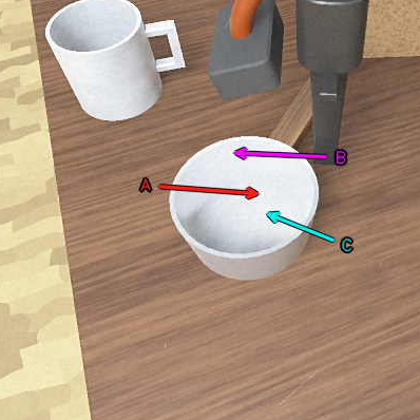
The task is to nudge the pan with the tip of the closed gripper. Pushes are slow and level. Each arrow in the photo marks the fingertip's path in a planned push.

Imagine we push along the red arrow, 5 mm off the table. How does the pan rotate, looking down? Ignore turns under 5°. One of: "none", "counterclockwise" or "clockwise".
clockwise
